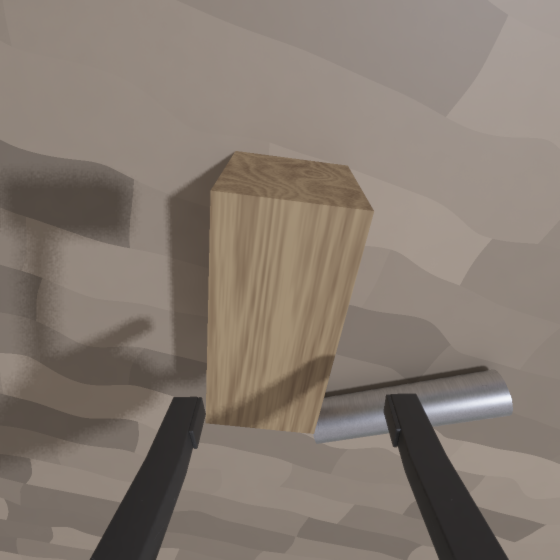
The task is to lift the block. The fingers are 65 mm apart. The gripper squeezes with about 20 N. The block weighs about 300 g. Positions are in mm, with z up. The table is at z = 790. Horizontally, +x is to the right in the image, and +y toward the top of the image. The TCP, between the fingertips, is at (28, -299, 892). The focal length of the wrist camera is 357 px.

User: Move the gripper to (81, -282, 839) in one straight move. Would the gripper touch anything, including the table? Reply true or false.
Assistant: true

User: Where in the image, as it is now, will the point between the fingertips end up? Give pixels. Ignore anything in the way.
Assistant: (408, 287)

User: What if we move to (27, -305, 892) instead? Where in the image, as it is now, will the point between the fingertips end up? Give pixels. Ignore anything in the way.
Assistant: (290, 415)

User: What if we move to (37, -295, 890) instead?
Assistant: (319, 394)
